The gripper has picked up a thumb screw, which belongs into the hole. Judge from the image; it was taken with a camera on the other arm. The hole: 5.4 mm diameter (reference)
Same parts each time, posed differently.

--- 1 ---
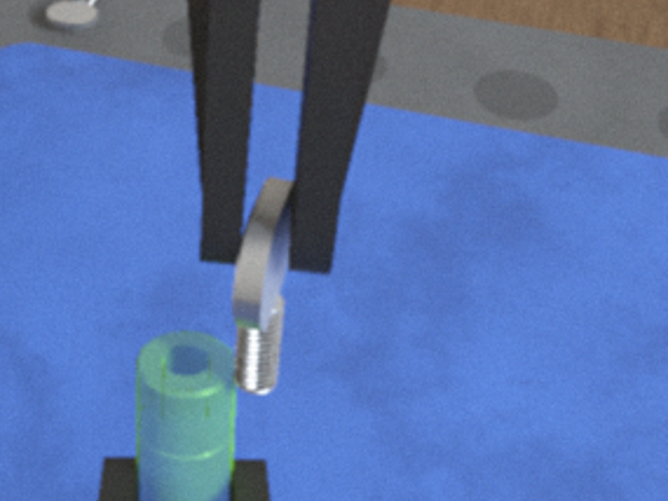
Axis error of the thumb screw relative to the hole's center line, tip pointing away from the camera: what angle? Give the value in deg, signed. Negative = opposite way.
0
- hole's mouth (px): (186, 360)

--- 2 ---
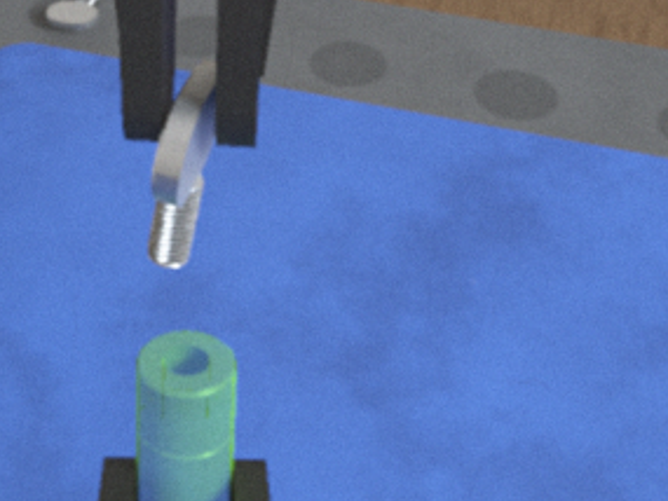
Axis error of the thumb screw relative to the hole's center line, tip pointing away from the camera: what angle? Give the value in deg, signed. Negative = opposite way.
6
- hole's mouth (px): (186, 360)

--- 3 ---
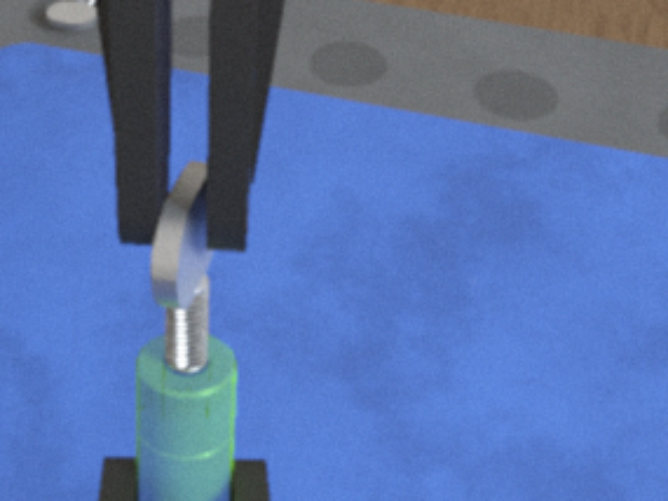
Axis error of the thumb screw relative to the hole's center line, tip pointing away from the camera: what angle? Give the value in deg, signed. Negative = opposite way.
0
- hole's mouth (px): (186, 360)

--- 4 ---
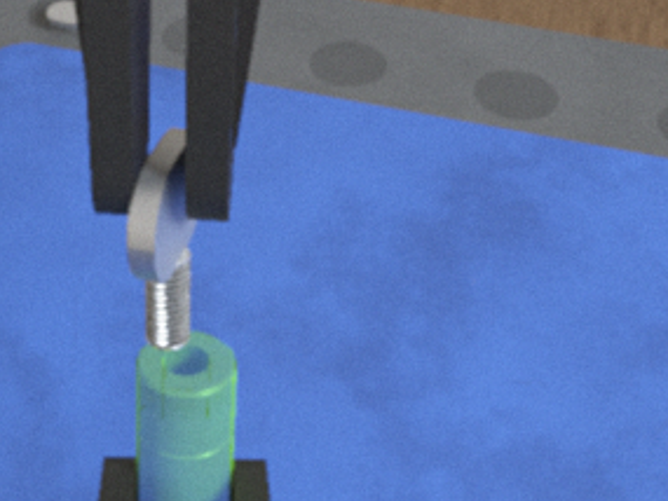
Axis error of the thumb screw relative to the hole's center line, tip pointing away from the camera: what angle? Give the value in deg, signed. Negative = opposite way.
0
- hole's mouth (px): (186, 360)

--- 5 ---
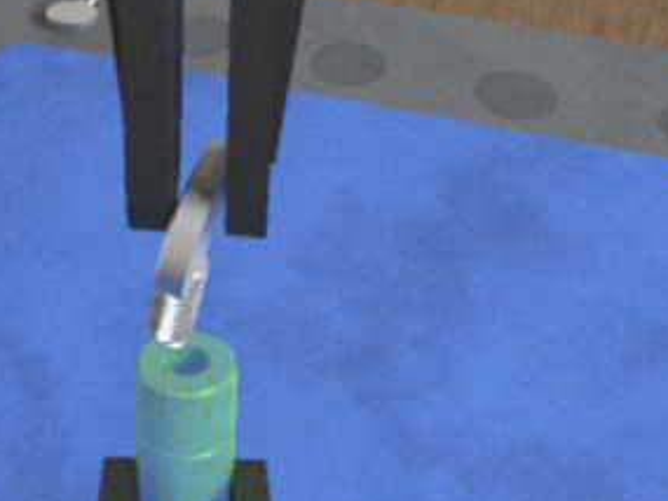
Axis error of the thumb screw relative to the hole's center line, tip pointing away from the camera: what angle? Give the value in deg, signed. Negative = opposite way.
10
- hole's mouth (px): (186, 360)

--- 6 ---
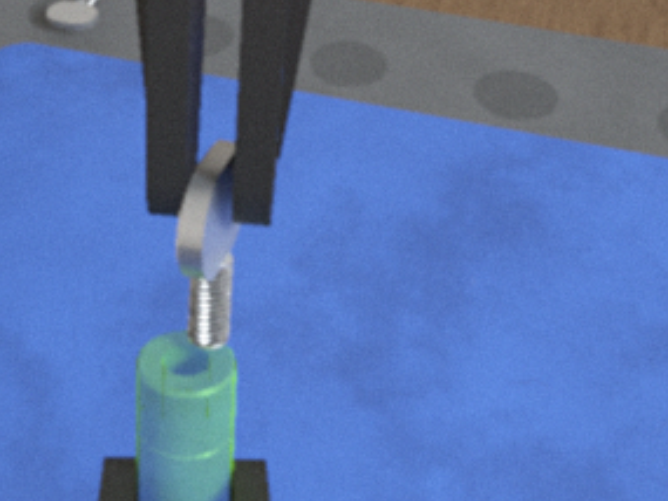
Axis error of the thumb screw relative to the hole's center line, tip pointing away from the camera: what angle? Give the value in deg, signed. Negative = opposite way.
-3
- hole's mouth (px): (186, 360)

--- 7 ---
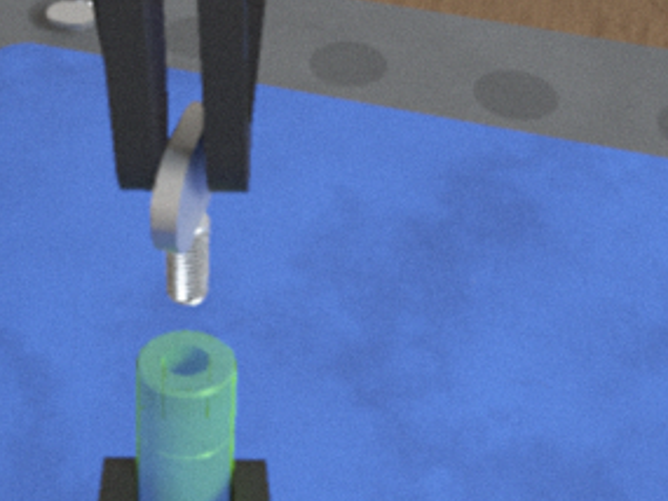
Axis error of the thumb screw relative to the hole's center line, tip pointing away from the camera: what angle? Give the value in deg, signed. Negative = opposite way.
9
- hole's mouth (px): (186, 360)

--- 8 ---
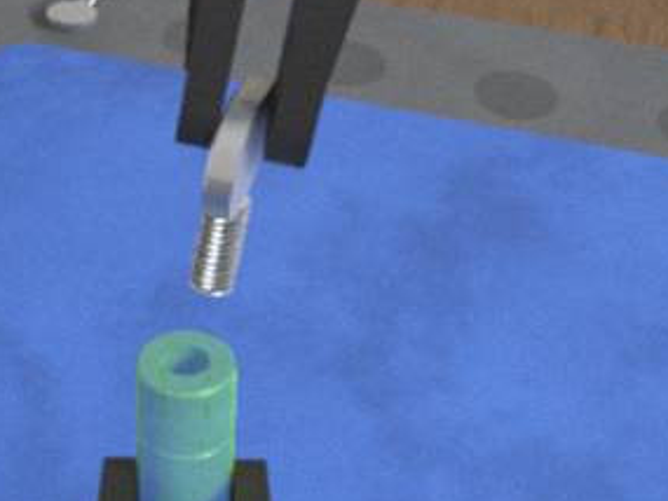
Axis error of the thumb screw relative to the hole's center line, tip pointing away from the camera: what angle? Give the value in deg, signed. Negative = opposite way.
-3
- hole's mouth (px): (186, 360)
